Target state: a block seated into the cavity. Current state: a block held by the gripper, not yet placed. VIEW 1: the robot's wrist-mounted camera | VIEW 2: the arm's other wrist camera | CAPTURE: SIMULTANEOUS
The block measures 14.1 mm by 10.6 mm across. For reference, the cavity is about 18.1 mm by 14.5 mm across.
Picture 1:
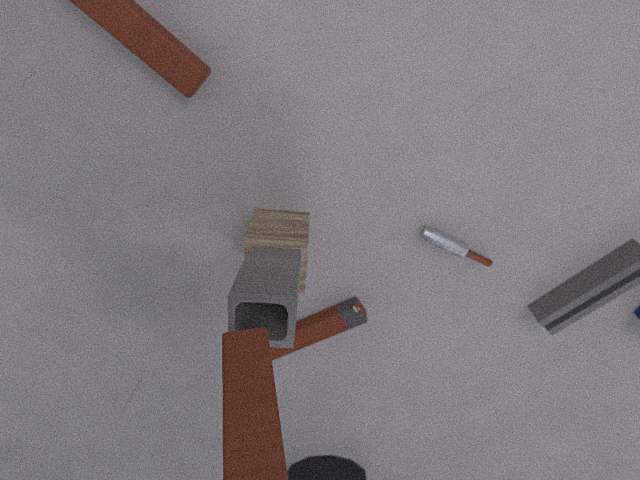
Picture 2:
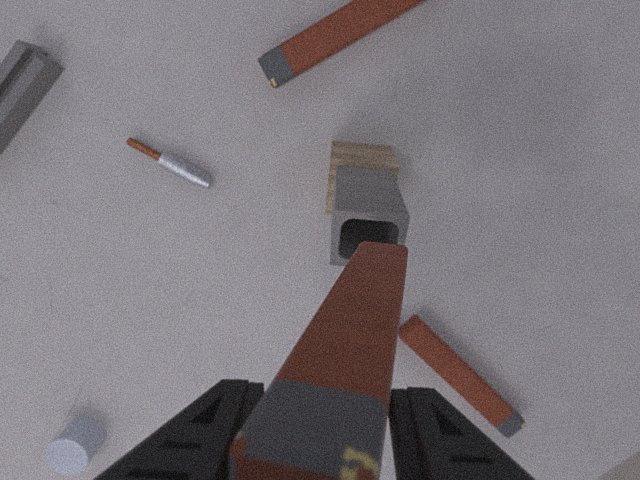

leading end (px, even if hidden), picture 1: (245, 339)
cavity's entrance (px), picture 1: (261, 322)
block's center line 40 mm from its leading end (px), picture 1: (254, 461)
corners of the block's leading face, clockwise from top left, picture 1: (224, 332), (264, 327), (265, 346), (227, 351)
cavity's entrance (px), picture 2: (368, 241)
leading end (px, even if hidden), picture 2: (382, 260)
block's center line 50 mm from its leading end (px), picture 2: (356, 334)
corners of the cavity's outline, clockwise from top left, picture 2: (342, 218), (401, 223), (393, 264), (337, 259)
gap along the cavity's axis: 10.9 mm
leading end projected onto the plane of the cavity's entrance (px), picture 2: (379, 242)
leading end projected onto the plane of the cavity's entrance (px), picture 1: (251, 321)
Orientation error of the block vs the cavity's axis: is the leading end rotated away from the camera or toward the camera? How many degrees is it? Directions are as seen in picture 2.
away, 16°
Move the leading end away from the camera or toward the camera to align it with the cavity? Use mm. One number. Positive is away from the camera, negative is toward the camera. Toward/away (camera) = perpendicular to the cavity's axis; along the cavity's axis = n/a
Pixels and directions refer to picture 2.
-1.0
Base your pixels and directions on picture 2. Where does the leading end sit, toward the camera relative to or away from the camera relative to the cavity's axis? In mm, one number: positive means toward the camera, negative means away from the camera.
-1.0
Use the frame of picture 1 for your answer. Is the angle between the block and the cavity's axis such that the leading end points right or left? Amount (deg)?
left, 15°
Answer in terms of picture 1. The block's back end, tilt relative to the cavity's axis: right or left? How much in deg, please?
right, 15°
